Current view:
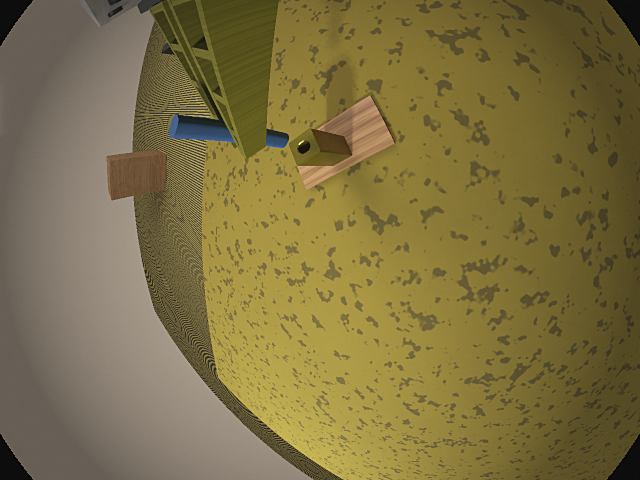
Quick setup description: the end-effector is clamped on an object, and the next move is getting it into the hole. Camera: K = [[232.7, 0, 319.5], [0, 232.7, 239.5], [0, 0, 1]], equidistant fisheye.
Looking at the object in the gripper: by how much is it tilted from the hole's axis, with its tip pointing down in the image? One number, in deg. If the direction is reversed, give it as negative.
3
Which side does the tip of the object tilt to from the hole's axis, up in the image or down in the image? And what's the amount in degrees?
down, 3 degrees
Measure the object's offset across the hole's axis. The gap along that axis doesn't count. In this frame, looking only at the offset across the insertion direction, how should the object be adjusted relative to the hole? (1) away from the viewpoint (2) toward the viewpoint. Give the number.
2
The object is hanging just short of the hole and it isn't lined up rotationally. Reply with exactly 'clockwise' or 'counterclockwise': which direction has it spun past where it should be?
counterclockwise
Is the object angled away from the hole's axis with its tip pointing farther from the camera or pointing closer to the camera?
farther
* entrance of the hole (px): (303, 147)
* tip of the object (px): (283, 140)
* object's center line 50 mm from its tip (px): (191, 127)
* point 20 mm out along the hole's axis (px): (275, 144)
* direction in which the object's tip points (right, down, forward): [0.49, -0.22, 0.84]
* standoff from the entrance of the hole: 10.8 mm
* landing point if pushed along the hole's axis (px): (297, 142)
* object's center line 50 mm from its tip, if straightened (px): (185, 136)
